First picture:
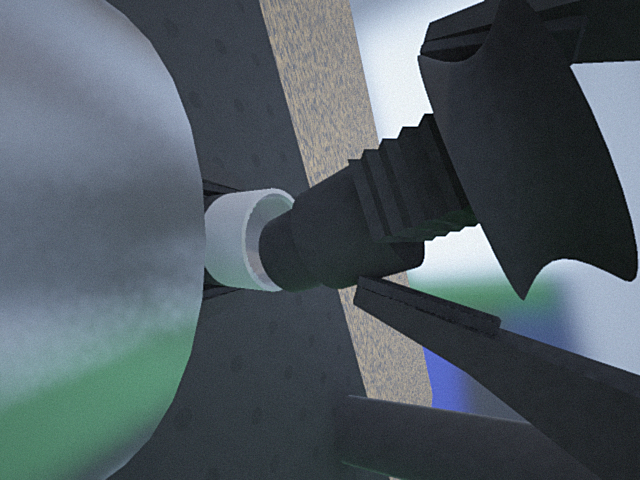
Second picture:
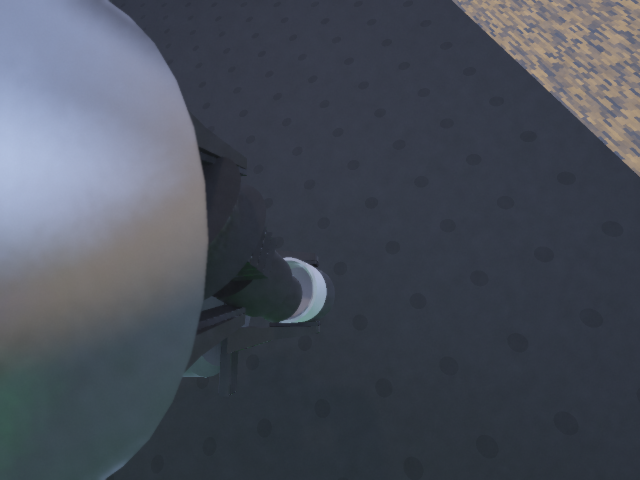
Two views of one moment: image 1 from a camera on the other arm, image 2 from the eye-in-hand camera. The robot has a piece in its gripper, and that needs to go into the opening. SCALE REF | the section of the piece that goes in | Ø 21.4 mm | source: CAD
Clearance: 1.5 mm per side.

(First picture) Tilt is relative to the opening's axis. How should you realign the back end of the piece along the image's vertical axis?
Tilt it down

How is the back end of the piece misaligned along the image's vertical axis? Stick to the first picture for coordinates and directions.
Tilted up

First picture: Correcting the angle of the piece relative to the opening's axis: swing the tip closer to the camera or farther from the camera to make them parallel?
closer

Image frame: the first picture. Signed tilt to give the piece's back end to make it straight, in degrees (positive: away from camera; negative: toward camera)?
+8°
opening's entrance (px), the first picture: (278, 239)
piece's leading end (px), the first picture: (287, 255)
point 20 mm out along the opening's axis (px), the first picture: (342, 239)
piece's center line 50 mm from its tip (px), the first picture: (484, 171)
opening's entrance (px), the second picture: (286, 289)
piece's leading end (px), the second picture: (281, 298)
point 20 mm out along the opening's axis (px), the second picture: (265, 285)
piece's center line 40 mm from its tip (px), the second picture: (220, 252)
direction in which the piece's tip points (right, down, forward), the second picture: [0.39, 0.53, 0.75]
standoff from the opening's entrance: 3.6 mm
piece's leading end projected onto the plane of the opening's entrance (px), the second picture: (284, 299)
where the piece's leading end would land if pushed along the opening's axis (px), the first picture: (277, 255)
